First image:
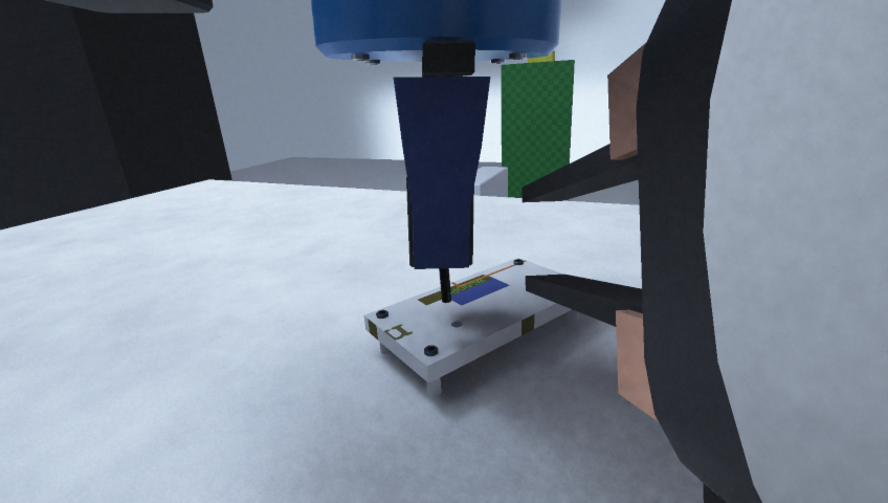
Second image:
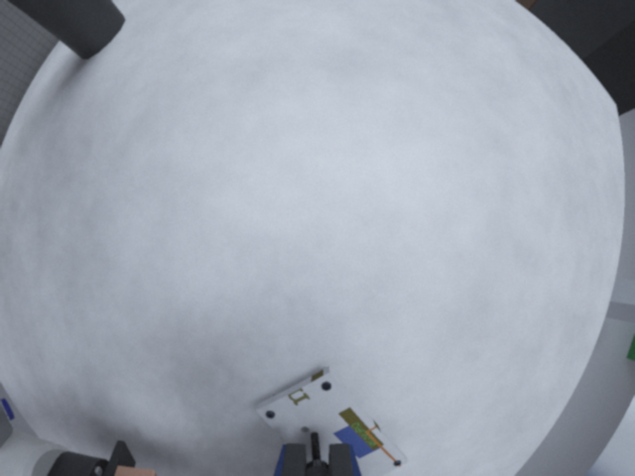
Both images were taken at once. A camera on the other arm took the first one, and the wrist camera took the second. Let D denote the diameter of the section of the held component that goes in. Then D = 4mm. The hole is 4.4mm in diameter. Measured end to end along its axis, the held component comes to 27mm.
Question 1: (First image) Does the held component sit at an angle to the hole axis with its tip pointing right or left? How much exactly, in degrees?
1.6° right

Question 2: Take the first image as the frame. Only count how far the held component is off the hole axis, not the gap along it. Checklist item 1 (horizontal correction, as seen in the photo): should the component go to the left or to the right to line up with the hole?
Right

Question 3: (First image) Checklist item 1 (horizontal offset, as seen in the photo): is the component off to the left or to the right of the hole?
Left

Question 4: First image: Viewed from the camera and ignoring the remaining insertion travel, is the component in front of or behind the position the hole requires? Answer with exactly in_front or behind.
behind

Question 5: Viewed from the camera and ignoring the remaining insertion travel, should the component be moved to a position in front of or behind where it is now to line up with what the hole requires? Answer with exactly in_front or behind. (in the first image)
in_front

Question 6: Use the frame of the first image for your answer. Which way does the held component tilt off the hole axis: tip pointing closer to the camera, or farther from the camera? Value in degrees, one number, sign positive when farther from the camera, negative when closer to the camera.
-2.8
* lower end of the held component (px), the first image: [446, 301]
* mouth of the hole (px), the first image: [456, 324]
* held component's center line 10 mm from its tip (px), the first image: [444, 276]
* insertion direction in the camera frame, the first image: [0.05, 0.93, 0.36]
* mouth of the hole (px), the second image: [304, 429]
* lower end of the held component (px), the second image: [314, 434]
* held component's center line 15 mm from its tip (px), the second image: [316, 453]
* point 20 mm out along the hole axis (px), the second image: [303, 455]
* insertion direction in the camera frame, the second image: [0.00, 0.05, 1.00]
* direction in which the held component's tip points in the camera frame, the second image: [-0.05, 0.07, 1.00]
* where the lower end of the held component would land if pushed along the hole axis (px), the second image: [314, 425]
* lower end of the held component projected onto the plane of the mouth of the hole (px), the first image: [447, 318]

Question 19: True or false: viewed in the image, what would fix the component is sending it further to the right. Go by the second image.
False

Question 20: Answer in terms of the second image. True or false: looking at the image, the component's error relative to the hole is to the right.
True
